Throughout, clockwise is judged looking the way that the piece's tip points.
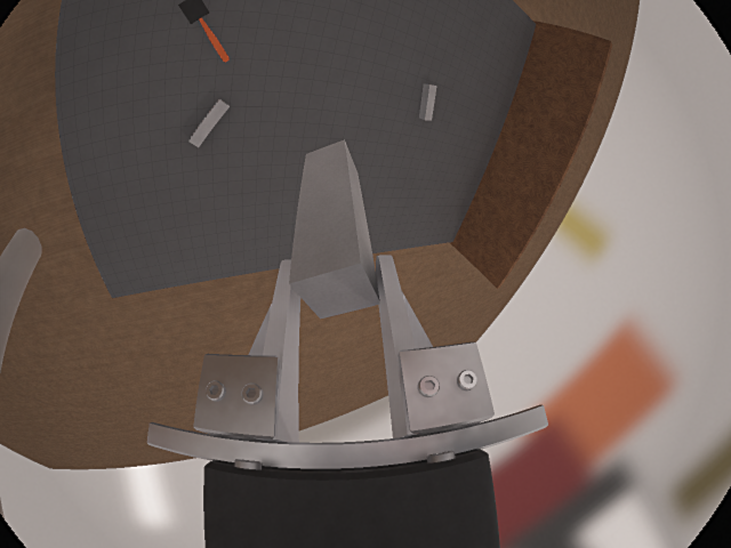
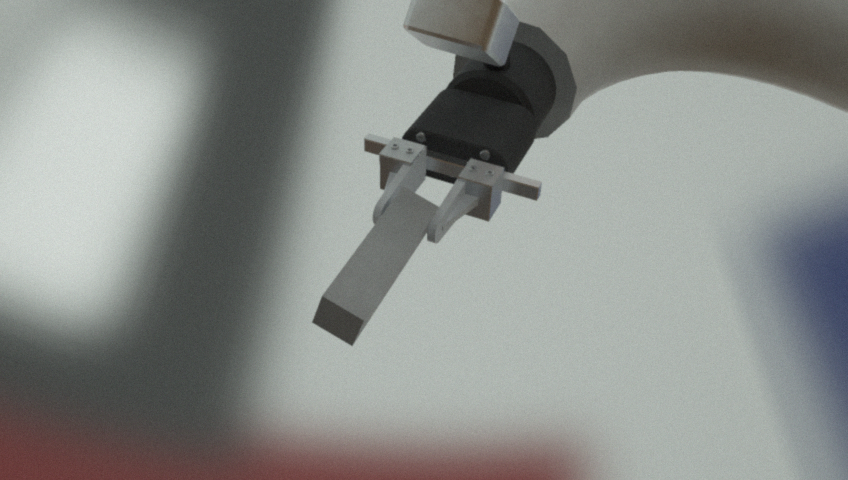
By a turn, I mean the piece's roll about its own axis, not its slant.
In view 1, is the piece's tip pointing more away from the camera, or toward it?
away
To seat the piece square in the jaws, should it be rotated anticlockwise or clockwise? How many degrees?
clockwise, 19°
